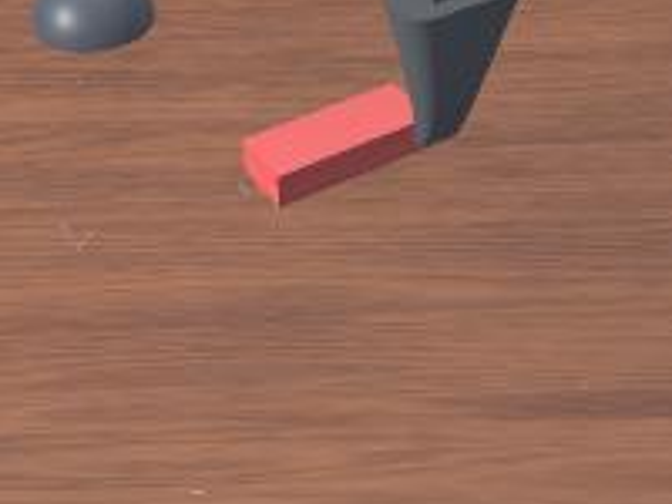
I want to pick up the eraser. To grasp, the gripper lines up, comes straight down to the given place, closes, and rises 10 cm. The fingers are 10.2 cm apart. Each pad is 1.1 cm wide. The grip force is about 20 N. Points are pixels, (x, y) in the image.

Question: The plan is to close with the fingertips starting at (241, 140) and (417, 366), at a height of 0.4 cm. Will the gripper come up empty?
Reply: Yes.
